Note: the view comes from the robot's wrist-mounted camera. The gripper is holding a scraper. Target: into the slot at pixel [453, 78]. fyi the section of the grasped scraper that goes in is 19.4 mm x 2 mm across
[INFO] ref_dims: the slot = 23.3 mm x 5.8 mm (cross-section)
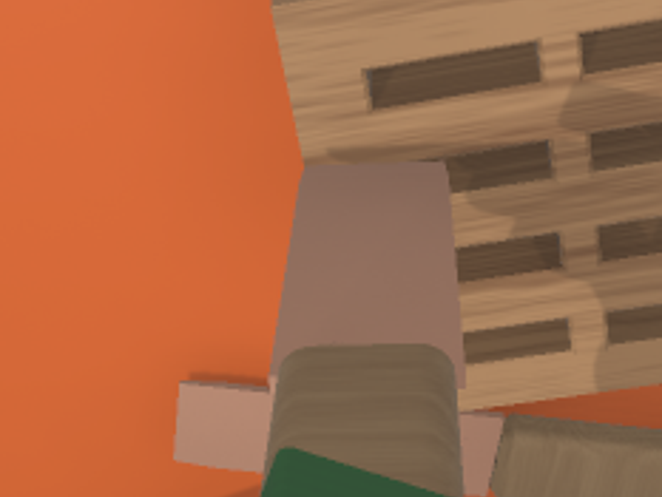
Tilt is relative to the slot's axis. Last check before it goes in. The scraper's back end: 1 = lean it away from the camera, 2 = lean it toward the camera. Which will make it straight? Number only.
1
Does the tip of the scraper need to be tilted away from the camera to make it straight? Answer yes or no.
no
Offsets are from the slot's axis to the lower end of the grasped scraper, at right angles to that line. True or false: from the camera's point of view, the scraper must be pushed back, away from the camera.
False
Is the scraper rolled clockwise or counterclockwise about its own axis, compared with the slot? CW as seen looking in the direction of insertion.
Clockwise
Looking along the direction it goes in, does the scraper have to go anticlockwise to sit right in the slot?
Yes
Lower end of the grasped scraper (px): x=374, y=166
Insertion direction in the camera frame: [0.04, -0.58, 0.81]
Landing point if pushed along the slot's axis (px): x=374, y=137
